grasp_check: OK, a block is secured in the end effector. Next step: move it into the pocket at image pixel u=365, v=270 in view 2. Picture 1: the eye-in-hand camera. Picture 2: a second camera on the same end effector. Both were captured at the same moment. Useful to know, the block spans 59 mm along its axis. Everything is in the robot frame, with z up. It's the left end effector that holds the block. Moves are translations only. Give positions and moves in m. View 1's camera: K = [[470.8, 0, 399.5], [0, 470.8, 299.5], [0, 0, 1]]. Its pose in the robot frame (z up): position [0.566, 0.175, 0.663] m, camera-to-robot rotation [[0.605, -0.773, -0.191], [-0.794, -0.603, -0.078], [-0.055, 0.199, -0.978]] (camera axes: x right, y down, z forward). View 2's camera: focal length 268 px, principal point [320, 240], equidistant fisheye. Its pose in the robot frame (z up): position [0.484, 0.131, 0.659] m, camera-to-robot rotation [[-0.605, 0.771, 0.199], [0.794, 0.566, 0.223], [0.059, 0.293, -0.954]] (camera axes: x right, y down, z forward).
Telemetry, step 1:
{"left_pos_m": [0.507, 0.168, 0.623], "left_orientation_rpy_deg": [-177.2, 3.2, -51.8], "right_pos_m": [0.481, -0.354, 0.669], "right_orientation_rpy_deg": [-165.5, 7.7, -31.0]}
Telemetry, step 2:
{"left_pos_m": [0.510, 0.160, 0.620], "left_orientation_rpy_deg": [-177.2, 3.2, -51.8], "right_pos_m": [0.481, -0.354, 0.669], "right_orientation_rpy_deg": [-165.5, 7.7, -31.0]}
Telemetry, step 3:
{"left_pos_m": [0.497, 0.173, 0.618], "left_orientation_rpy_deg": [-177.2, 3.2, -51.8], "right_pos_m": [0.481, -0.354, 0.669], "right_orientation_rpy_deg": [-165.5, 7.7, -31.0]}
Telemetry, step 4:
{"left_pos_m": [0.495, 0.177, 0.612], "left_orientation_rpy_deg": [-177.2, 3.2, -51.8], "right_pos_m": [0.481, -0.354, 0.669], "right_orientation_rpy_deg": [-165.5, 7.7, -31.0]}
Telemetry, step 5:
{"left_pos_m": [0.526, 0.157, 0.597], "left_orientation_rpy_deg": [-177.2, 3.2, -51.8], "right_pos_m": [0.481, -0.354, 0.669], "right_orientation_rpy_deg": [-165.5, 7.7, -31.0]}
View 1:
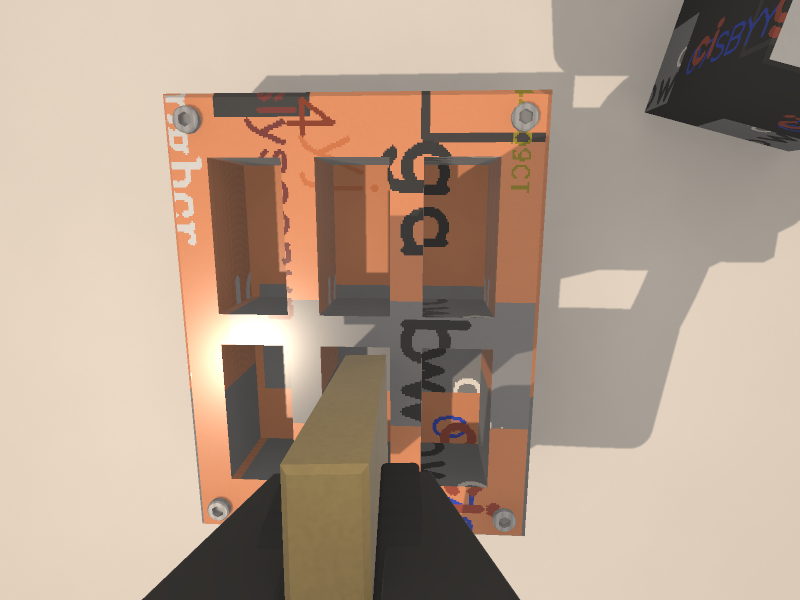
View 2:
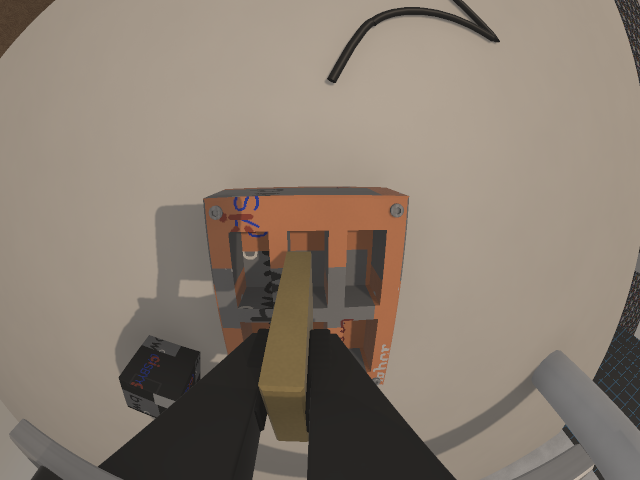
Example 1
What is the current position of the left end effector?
[0.526, 0.157, 0.597]
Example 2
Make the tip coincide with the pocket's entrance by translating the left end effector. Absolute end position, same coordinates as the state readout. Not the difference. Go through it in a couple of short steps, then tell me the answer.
Now at [0.526, 0.157, 0.597]
Move by [-0.018, 0.019, -0.003]
x: 0.526 - 0.018 = 0.508
y: 0.157 + 0.019 = 0.176
z: 0.597 - 0.003 = 0.594
=> [0.508, 0.176, 0.594]
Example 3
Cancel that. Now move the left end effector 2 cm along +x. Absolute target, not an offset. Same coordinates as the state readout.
[0.546, 0.157, 0.597]
